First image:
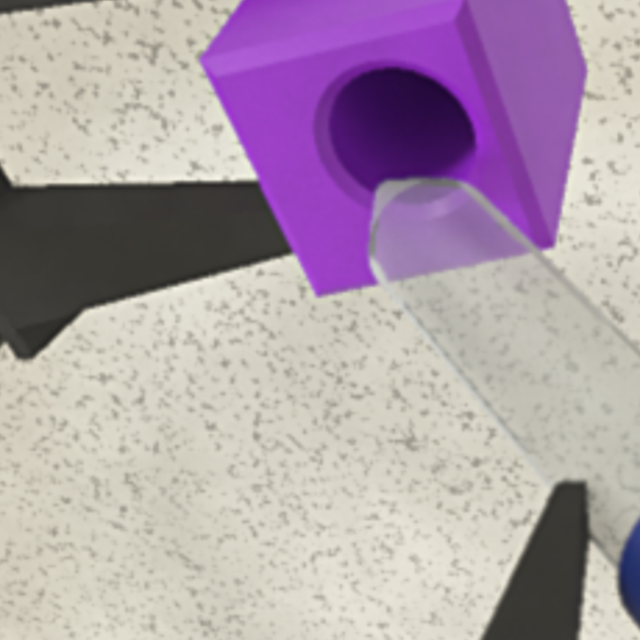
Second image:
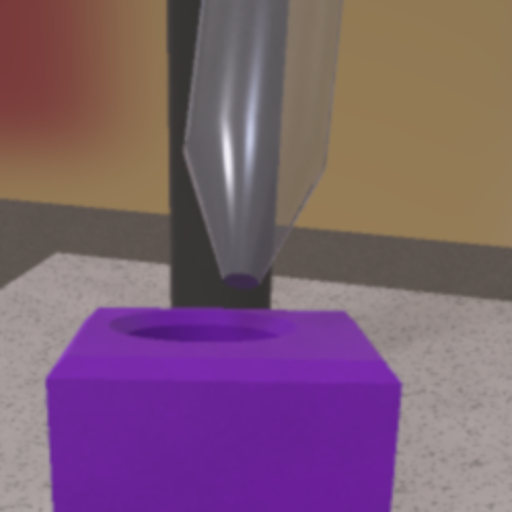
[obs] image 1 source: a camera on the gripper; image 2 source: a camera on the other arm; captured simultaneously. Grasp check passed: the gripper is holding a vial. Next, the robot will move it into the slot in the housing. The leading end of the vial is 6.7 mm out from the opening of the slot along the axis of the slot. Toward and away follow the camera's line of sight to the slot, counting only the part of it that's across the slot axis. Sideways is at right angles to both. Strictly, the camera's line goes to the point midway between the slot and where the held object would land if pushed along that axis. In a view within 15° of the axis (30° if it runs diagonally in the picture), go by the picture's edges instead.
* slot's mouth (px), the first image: (400, 143)
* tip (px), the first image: (391, 196)
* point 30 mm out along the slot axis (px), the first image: (364, 235)
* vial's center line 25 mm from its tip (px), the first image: (450, 261)
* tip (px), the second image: (241, 281)
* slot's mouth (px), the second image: (203, 324)
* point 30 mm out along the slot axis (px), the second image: (205, 100)
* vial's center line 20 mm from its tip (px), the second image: (255, 150)
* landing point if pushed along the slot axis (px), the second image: (240, 328)
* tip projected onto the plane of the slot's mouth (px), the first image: (398, 176)
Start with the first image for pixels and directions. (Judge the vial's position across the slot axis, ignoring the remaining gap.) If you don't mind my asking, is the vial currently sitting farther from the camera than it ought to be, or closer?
farther
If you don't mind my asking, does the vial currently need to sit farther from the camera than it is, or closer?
closer
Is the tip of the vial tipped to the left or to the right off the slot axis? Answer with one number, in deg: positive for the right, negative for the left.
-27
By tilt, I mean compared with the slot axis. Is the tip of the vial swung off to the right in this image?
No.
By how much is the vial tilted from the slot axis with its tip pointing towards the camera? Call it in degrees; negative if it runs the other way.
-17
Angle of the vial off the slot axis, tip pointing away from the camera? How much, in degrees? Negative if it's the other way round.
17
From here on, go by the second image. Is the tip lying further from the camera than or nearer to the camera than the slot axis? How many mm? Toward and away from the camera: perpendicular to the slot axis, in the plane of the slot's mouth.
2.5 mm nearer
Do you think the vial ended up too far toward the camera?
Yes
